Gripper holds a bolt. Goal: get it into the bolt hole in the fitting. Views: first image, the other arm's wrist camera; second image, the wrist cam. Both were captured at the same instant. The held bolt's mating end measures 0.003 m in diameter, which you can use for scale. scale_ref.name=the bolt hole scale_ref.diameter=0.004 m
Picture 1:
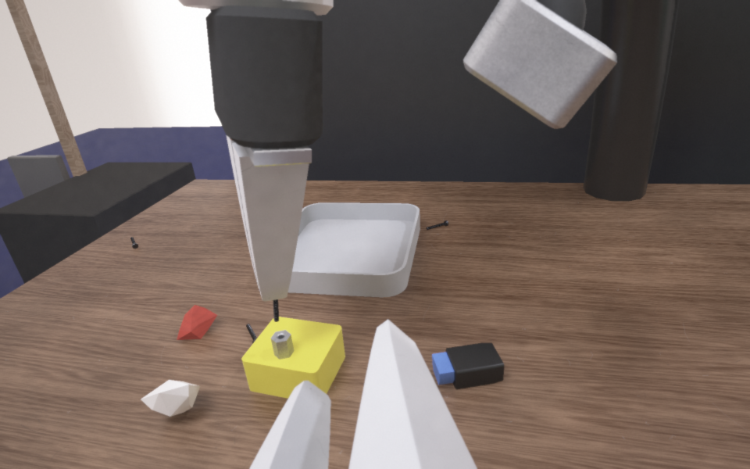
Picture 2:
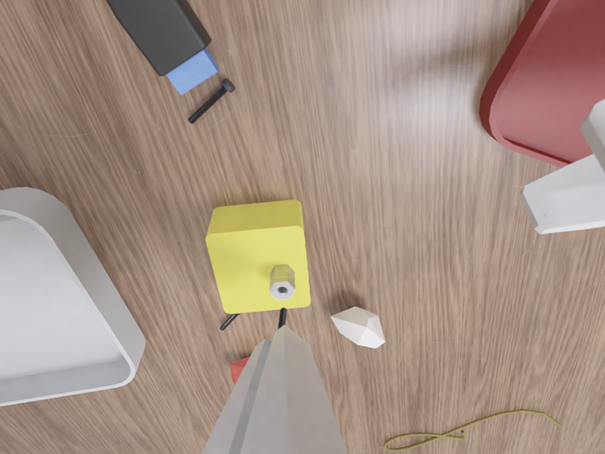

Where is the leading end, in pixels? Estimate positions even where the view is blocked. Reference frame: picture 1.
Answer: (276, 320)
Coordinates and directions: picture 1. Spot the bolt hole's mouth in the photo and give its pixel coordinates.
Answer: (280, 336)
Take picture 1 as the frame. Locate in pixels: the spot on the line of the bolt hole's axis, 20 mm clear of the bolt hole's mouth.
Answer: (275, 307)
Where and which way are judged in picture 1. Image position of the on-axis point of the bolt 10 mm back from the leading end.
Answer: (275, 305)
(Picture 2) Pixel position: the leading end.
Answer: (283, 309)
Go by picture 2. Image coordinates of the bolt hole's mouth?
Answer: (282, 290)
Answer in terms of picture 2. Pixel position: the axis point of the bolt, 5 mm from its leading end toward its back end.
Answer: (282, 317)
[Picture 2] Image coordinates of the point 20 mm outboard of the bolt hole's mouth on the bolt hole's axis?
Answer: (282, 324)
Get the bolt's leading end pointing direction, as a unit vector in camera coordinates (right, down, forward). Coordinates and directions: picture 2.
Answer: [0.04, -0.46, 0.88]
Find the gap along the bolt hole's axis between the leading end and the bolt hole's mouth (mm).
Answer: 11.4 mm
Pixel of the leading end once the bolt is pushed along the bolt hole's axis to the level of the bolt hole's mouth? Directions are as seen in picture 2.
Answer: (283, 291)
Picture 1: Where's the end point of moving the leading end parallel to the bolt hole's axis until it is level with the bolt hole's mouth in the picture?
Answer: (279, 336)
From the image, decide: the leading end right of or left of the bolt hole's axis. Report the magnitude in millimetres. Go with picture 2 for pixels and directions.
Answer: right, 0.6 mm
